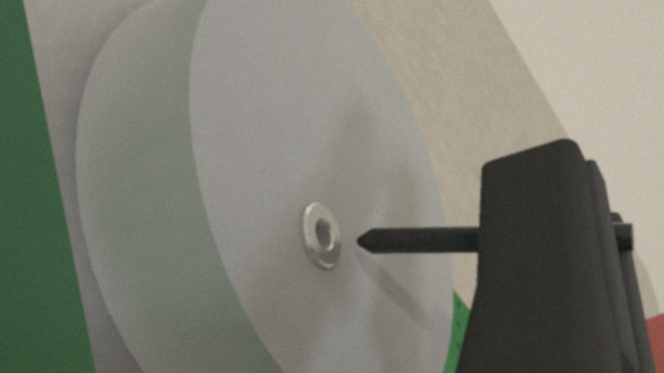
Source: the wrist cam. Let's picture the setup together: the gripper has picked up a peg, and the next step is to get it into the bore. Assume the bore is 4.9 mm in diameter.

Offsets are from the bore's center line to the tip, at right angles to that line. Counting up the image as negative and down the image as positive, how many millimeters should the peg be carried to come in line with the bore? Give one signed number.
-2.8 mm
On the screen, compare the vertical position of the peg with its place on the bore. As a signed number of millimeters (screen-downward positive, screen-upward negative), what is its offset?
+2.8 mm
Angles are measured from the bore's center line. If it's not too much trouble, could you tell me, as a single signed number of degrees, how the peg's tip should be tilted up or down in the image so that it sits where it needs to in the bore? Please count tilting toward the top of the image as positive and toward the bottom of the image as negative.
-14°
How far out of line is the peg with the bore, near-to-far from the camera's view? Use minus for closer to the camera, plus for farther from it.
+8.6 mm
